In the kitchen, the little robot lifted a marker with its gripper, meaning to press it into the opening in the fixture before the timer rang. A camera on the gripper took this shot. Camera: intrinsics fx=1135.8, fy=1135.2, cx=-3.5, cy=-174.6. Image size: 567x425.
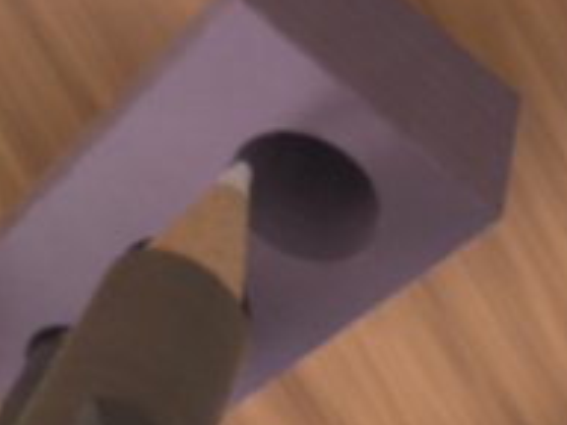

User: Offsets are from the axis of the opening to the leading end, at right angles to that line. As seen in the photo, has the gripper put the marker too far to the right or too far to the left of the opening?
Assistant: It has put it too far to the left.
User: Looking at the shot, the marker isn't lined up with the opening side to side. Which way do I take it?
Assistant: Right
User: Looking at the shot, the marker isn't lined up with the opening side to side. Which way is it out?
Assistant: Left
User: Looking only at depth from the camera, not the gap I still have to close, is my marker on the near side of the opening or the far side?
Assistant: It's on the near side.
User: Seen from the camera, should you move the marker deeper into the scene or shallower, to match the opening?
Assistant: Deeper
